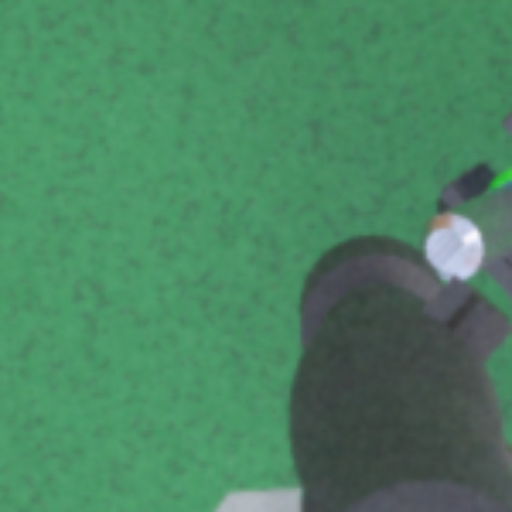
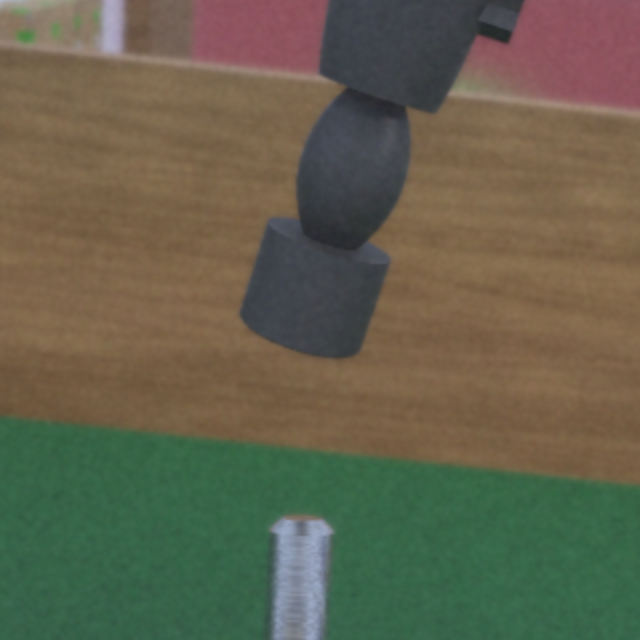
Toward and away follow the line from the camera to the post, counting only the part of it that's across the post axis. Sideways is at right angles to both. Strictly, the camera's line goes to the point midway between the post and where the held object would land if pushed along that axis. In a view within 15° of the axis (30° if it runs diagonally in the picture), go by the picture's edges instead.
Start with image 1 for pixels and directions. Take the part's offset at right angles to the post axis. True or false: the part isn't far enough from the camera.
False

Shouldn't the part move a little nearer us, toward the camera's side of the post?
Yes

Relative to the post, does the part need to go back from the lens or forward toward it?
Forward toward the lens, 0.8 mm.

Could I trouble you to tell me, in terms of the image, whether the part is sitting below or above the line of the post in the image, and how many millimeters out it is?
Below, 1.4 mm

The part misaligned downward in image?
Yes

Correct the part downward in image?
No

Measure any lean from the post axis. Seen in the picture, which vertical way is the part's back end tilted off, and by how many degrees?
Down, 11°

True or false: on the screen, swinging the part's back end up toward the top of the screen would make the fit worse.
False

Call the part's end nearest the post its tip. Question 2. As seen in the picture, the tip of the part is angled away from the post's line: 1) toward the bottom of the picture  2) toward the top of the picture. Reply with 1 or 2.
2

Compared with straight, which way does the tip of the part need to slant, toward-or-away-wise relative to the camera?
Toward the camera
